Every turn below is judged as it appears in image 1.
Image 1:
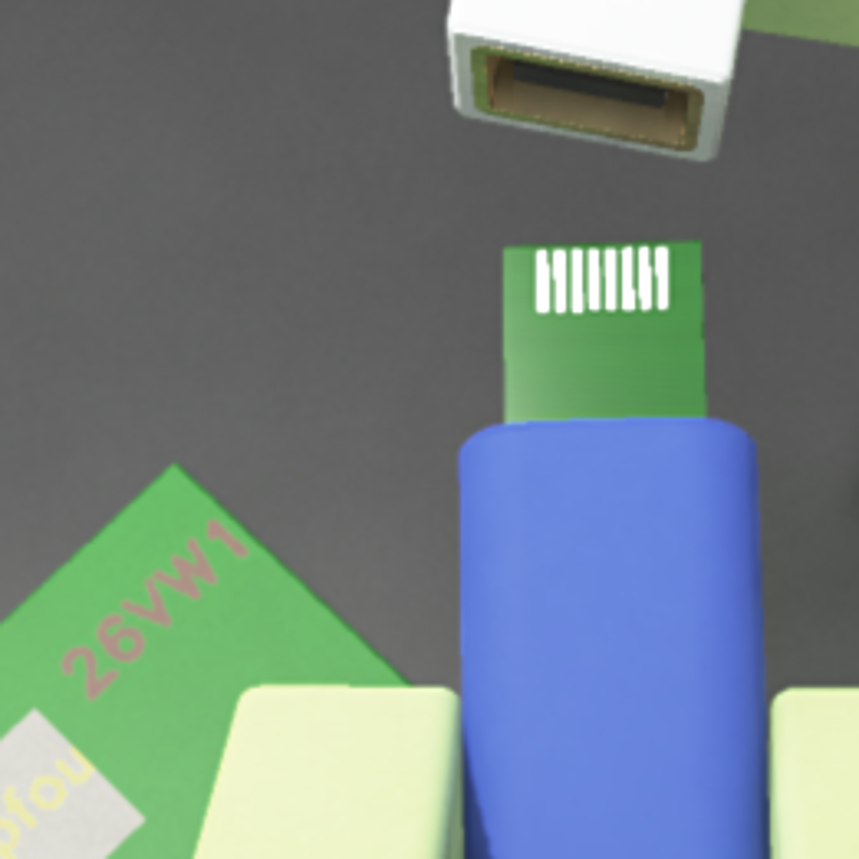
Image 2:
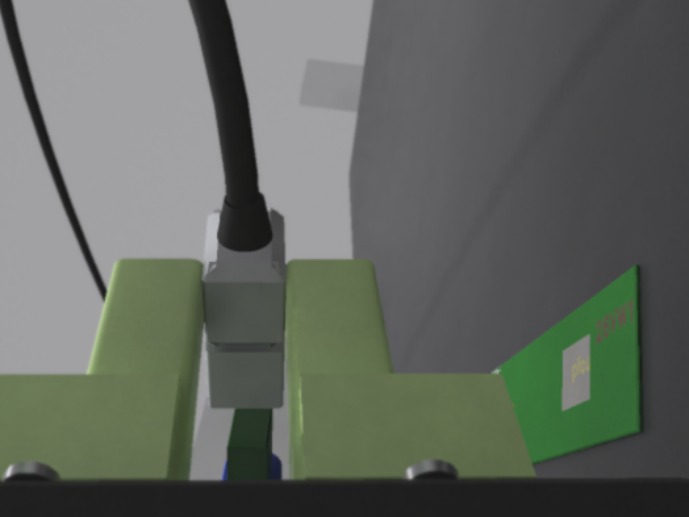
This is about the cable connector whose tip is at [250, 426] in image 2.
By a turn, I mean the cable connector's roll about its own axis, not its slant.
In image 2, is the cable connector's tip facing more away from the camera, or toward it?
Toward

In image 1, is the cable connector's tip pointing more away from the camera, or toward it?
Away
